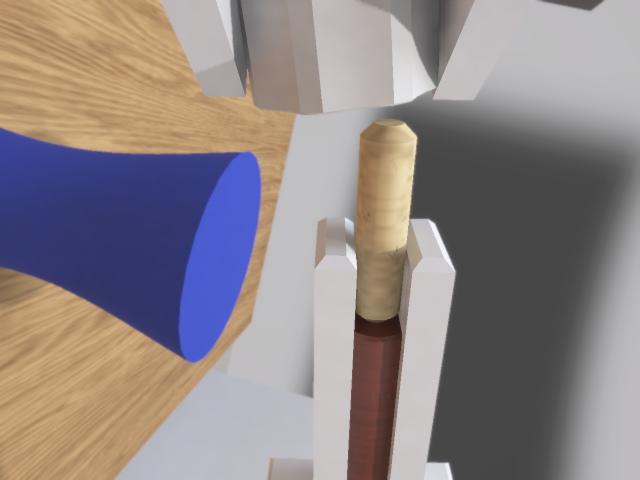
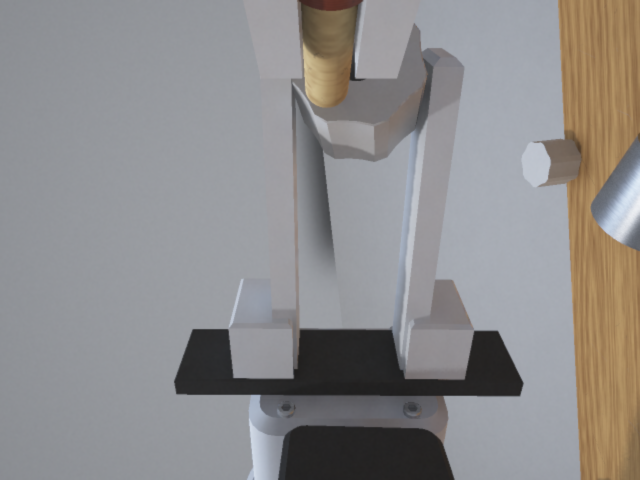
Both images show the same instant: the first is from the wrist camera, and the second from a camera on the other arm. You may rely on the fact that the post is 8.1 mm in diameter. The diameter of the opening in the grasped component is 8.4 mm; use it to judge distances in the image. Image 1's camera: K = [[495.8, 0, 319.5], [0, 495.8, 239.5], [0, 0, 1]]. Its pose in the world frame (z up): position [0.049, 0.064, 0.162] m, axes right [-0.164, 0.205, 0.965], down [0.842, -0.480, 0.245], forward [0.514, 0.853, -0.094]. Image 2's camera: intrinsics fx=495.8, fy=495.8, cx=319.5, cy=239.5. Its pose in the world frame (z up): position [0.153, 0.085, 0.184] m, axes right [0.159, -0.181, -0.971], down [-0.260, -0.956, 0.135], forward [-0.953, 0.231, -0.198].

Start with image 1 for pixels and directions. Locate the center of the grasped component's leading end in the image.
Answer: (344, 93)
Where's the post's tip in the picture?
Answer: (389, 122)
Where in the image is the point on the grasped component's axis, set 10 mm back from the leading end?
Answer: (339, 23)
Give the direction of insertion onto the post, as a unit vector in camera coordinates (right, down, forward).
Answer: [-0.01, 0.89, 0.45]
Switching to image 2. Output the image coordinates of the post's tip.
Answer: (326, 92)
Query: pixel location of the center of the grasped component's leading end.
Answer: (357, 61)
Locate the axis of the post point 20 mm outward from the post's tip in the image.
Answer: (325, 133)
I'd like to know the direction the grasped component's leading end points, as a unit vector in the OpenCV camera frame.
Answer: [-0.11, -0.18, -0.98]
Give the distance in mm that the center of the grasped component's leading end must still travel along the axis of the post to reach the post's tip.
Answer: 2.5 mm
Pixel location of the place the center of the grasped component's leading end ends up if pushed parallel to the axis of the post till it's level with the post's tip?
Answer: (358, 55)
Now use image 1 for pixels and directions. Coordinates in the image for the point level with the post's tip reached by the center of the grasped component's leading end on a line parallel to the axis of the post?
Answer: (344, 109)
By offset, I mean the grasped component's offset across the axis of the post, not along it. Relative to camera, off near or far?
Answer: Far
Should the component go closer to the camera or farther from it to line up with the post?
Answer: Closer
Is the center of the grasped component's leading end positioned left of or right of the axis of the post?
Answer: left
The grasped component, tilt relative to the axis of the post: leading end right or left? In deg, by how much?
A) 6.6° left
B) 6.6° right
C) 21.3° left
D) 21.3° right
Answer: B
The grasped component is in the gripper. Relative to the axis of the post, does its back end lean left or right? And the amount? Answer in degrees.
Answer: 6.6° left
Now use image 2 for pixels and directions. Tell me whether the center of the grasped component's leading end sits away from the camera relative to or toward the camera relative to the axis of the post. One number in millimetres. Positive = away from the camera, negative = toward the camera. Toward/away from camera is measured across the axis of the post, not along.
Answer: 8.5
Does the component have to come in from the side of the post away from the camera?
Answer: Yes
